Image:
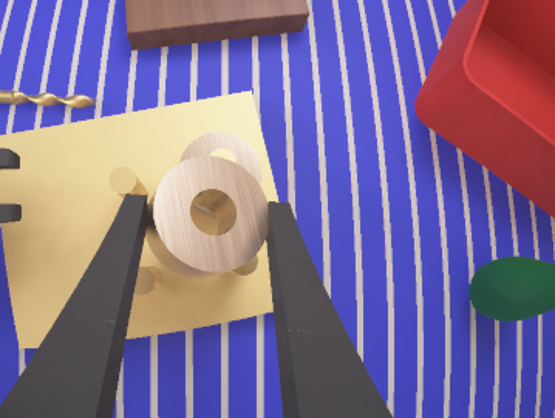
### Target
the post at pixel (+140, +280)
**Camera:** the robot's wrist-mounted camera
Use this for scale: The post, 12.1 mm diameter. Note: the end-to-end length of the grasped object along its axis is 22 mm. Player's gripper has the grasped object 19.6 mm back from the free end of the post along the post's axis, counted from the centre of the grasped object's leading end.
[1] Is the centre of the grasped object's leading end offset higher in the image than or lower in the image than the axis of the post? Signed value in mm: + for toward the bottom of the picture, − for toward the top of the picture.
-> -22
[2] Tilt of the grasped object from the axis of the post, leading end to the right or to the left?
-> left
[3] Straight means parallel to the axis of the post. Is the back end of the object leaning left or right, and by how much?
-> Right, 15°
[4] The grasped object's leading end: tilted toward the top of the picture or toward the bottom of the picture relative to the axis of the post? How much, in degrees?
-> 8° down
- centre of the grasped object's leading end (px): (197, 225)
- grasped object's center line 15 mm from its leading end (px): (208, 216)
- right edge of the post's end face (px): (154, 281)
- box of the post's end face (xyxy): [125, 266, 154, 295]
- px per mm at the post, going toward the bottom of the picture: 2.4
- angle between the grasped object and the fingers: 56°
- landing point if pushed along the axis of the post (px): (198, 229)
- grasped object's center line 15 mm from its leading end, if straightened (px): (196, 222)
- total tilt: 17°
